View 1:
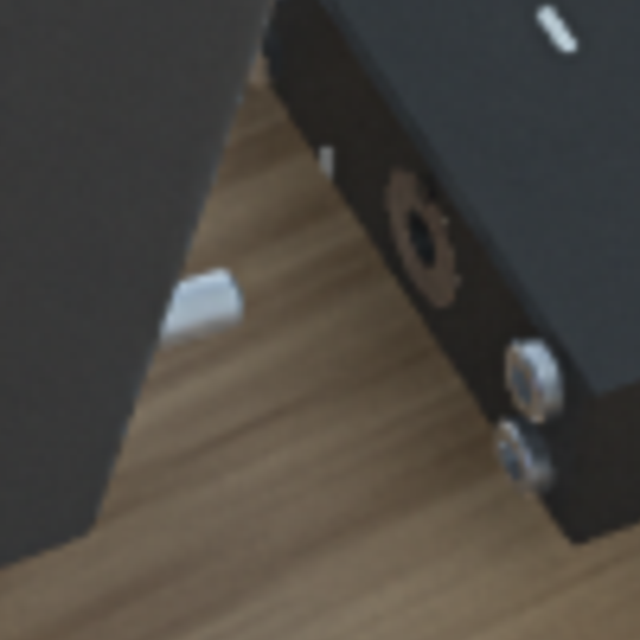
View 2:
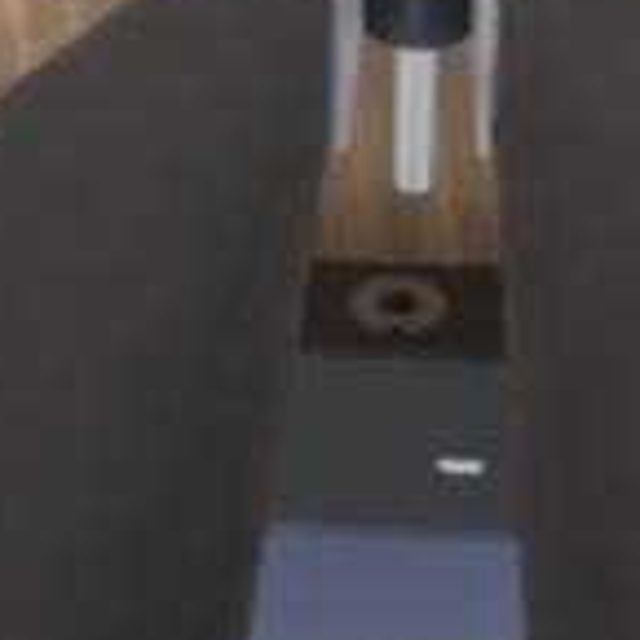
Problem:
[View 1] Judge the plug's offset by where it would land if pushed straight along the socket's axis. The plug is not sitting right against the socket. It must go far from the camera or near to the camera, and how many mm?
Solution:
Near to the camera, by 1.4 mm.

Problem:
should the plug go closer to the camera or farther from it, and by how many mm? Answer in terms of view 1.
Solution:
closer to the camera, 1.4 mm
